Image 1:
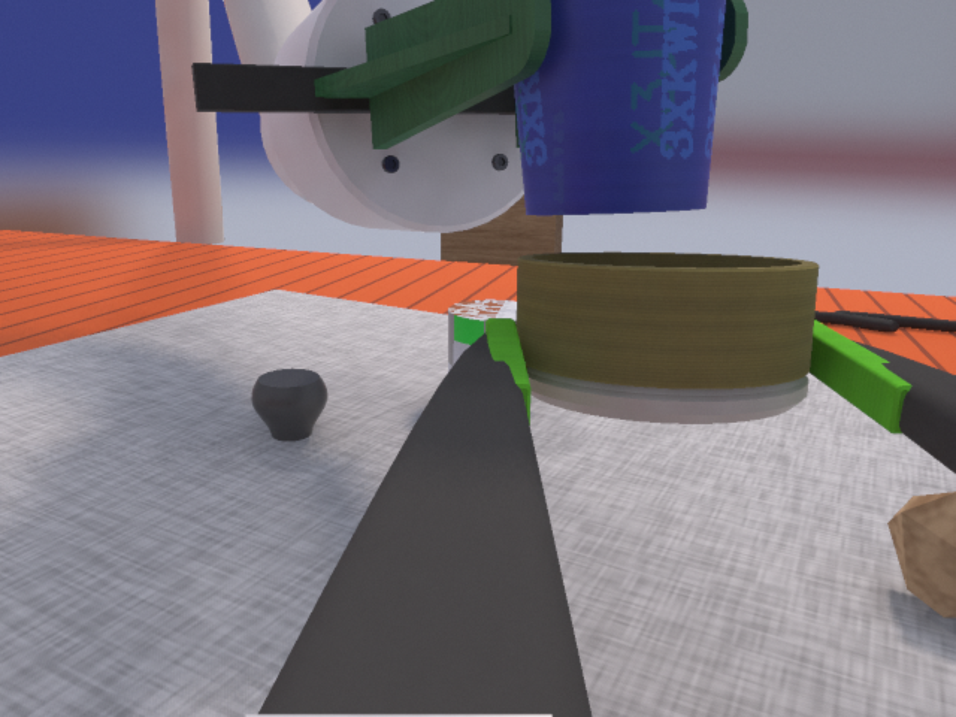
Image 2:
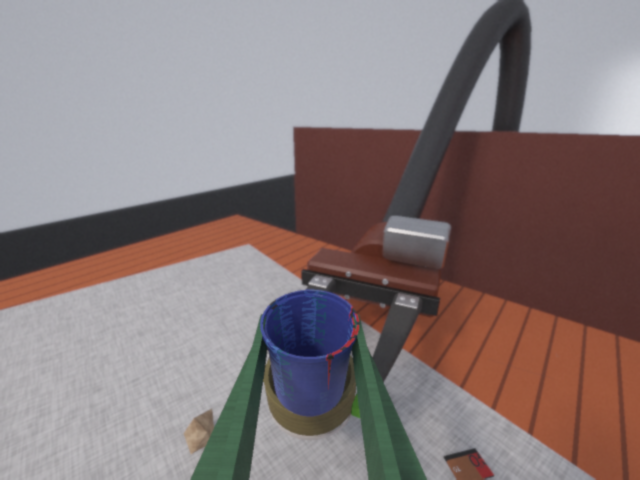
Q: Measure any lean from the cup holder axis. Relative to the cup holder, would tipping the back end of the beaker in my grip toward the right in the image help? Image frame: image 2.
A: No

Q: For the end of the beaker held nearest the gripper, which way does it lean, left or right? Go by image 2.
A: right

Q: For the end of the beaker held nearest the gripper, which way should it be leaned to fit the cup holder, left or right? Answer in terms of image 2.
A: left

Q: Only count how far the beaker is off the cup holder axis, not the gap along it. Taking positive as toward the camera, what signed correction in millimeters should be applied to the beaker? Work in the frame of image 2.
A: -15 mm
